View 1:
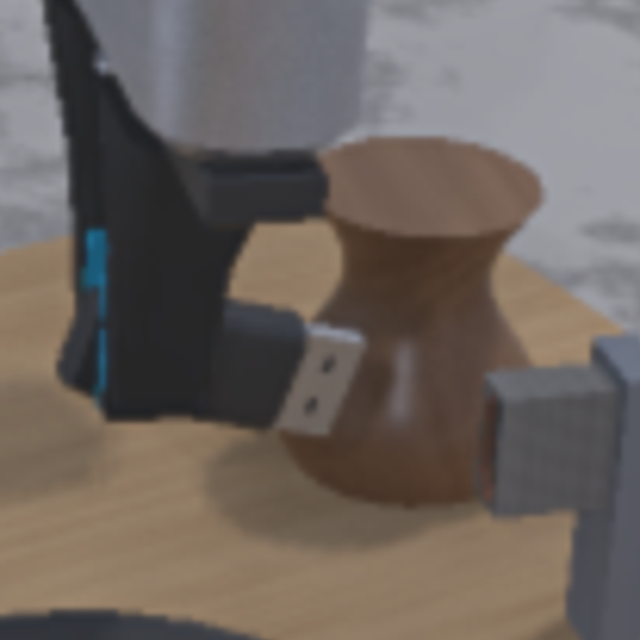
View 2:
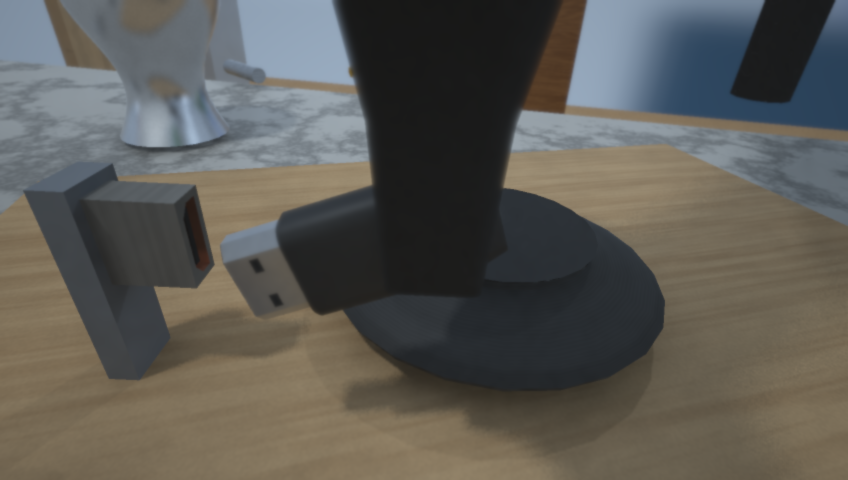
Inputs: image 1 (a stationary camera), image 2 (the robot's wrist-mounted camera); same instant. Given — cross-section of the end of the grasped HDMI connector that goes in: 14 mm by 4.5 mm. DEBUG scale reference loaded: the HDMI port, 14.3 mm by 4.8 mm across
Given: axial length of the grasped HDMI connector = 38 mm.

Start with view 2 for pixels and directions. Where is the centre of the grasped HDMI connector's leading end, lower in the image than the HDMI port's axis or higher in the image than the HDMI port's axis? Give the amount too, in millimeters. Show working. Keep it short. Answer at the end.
Tip at [243, 282], HDMI port at [196, 237]
Gap along the axis ≈ 14.8 mm
Pushed straight in, it lands at [142, 278]
Its miss has a component of 42.9 px down in the image
Scale that way ≈ 6.11 px/mm
Offset = 42.9 / 6.11 = 7.0 mm
=> 7.0 mm lower

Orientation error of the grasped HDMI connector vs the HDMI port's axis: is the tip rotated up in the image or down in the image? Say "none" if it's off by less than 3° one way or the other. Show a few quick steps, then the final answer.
Tip at [243, 282]
20 mm back along its center line: [372, 245]
If it were straight, that would be at [379, 288]
The difference has a component of 43.6 px up in the image
At about 6.87 px/mm, that's 43.6 / 6.87 = 6.3 mm
Its tail end leans asin(6.3 / 20) = 18° that way, so its tip points down in the image
=> down

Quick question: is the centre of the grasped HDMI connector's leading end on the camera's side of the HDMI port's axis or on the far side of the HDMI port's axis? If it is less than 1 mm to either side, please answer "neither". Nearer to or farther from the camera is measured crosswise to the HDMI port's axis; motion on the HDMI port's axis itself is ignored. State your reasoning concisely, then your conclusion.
View 2: tip at [243, 282], HDMI port at [196, 237]
View 1: tip at [341, 381], HDMI port at [489, 446]
Let g be the gap along the axis, d the offset away from view 2's camera, and s the offset downward in view 2
s ≈ 7.0 mm
In view 2 it looks 6.5 mm out along the axis: 0.89 g + 0.45 d - 0.02 s = 6.5
In view 1 it looks -10.3 mm across the axis (down is positive): 0.91 d + 0.42 s = -10.3
Solving: g = 14.8 mm, d = -14.5 mm
=> camera's side

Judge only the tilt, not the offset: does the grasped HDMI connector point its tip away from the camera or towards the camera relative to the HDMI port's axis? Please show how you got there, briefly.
If it were straight, the grasped HDMI connector would be seen about 69° from end-on
It's seen about 63° from end-on
Its tail end leans 69 - 63 = 6° towards the camera, so its tip points away from the camera
=> away

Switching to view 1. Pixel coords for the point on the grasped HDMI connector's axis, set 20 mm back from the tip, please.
[207, 358]

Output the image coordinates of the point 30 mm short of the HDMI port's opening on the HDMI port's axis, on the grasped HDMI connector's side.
[263, 470]

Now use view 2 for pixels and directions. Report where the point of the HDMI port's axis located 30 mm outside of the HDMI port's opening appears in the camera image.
[361, 244]

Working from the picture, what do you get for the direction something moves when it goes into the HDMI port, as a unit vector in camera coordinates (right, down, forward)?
[-1.00, -0.05, 0.00]

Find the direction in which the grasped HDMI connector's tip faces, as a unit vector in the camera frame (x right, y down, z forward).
[-0.96, 0.28, 0.07]

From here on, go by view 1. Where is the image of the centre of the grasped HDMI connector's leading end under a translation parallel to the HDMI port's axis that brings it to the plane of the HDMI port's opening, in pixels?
[449, 371]

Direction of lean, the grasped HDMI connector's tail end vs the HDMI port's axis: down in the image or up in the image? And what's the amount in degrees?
13° up

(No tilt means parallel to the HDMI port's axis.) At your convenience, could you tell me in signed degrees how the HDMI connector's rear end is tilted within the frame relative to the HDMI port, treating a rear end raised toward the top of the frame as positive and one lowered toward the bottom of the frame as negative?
+13°

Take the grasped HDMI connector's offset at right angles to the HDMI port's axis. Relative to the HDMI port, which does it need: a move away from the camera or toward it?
toward
